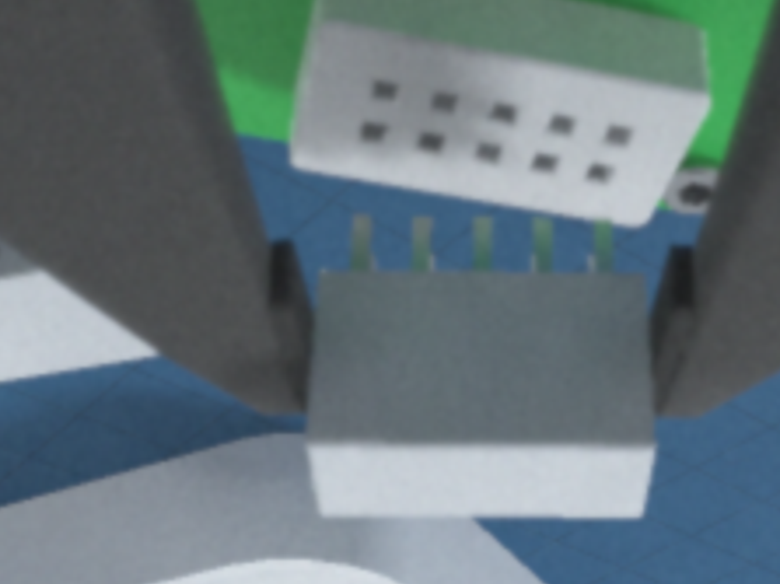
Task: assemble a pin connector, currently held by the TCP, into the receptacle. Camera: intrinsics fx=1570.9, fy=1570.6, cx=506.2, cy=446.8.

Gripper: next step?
Twist the pin connector 14° clockwise, as seen from its rear end. Shift the pin connector 1.1 mm right and 4.9 mm closer to the camera. Then slide it straight in.
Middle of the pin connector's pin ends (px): (482, 241)
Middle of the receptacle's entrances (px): (495, 134)
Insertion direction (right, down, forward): [0.00, -0.86, 0.51]
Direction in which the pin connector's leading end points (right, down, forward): [0.00, -0.86, 0.51]
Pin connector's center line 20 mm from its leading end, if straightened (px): (480, 439)
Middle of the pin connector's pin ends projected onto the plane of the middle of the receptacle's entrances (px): (482, 172)
